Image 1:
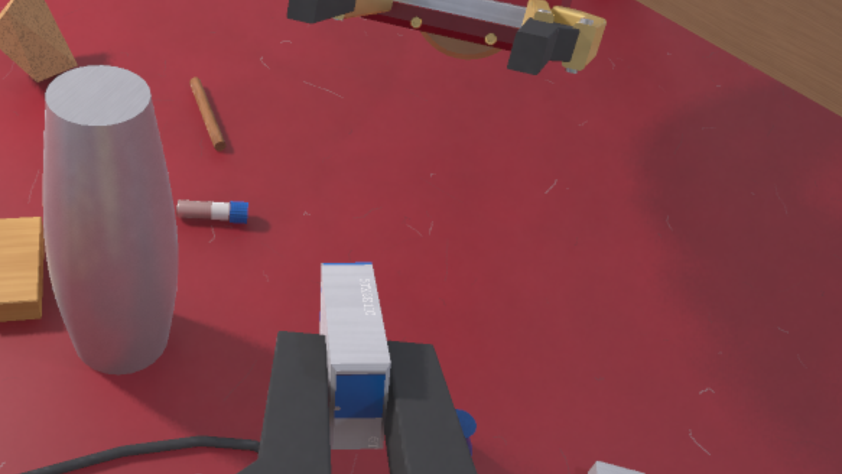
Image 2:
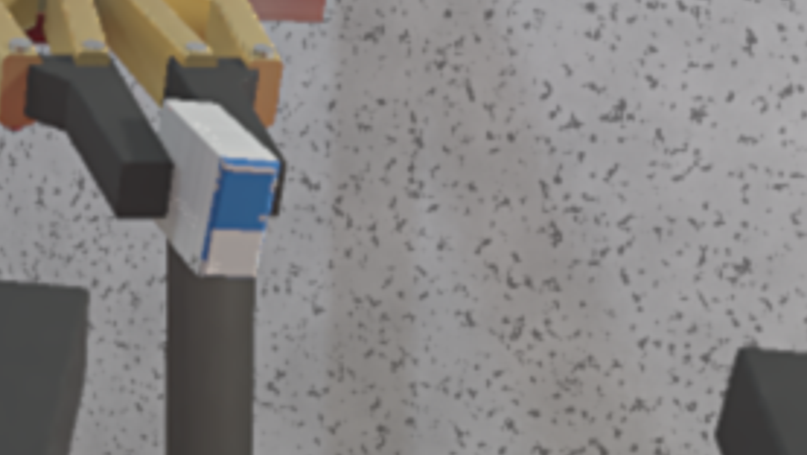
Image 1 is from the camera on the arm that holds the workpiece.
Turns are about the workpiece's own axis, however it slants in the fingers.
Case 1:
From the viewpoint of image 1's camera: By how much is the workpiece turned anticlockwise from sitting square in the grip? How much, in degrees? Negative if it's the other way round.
+5

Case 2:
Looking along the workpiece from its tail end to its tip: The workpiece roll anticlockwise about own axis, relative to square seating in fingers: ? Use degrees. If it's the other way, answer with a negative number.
+5

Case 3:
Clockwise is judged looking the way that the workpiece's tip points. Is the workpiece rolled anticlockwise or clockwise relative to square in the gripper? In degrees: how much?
anticlockwise, 5°

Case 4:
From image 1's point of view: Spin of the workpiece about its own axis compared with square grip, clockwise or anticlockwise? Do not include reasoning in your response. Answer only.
anticlockwise
